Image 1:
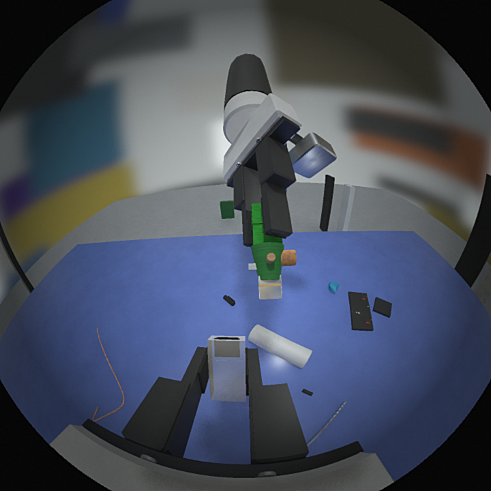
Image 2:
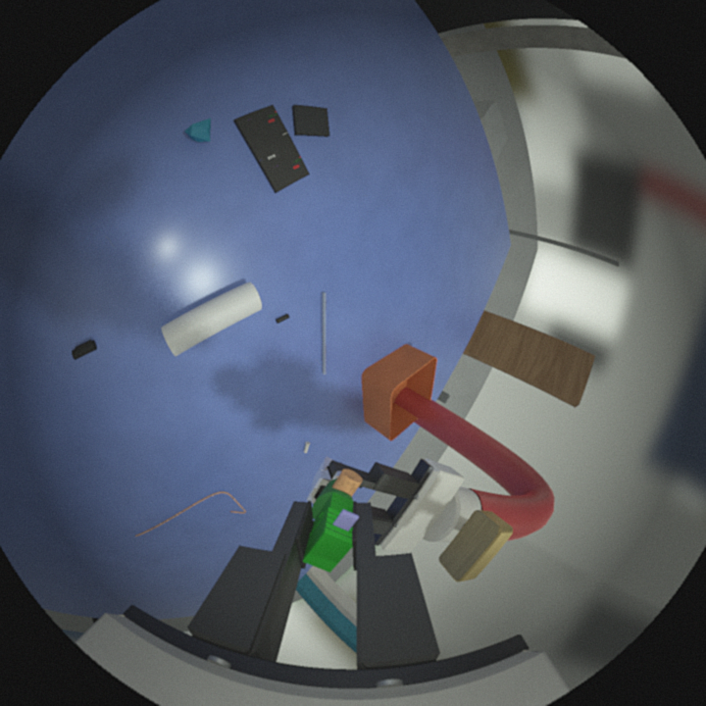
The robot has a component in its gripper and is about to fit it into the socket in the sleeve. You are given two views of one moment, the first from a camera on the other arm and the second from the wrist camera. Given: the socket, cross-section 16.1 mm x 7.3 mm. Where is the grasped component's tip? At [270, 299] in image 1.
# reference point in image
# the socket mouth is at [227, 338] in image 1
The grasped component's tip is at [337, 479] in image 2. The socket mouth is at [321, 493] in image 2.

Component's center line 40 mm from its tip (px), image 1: [267, 240]
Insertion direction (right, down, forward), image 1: [0.01, 0.95, -0.30]
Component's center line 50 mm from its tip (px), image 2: [330, 529]
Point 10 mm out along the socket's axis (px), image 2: [320, 500]
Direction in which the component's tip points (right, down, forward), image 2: [0.00, 0.04, 1.00]
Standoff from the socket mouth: 25.5 mm
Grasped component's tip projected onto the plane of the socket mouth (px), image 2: [339, 463]
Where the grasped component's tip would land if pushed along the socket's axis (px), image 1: [271, 337]

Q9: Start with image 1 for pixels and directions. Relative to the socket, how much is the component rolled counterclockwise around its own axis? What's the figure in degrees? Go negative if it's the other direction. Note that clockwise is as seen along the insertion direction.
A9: -0.9

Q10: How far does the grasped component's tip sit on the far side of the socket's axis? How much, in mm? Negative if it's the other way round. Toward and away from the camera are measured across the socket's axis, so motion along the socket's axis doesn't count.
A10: 0.5
